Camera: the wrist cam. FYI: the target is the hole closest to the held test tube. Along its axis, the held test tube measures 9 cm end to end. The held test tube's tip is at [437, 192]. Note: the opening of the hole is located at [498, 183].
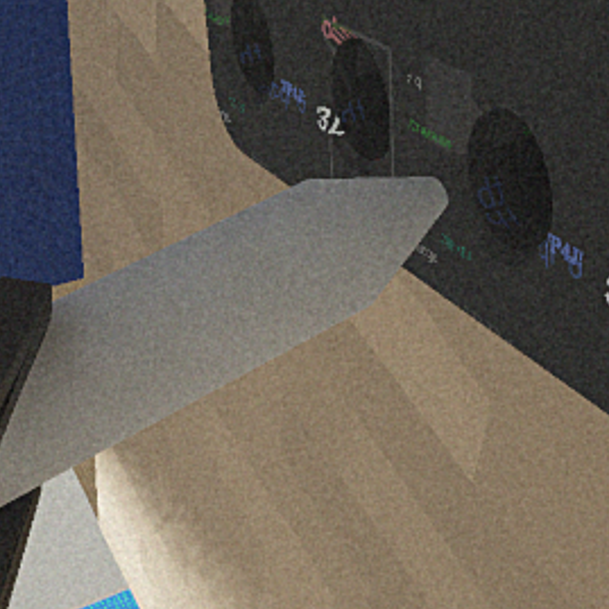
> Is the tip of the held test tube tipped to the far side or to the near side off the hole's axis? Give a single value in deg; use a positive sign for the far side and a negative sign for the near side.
-3
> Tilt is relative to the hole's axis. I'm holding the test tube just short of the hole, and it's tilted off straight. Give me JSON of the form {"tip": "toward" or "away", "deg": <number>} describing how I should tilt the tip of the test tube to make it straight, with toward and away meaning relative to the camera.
{"tip": "away", "deg": 3}
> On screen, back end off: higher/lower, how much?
Lower, 10°
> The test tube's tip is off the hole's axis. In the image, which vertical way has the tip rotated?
Up
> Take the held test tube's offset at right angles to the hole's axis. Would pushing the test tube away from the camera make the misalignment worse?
No
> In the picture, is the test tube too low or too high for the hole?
It's too high in the picture.
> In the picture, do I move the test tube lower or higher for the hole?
Move it lower in the picture.
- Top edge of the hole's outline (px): [479, 111]
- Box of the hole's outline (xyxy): [457, 110, 544, 254]
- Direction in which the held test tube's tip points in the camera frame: [0.80, -0.43, 0.40]
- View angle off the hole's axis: 57 degrees
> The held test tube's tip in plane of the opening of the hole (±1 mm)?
No
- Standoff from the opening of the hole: 1.09 cm
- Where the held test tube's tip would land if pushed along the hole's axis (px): [510, 172]
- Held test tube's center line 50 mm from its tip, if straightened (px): [30, 303]
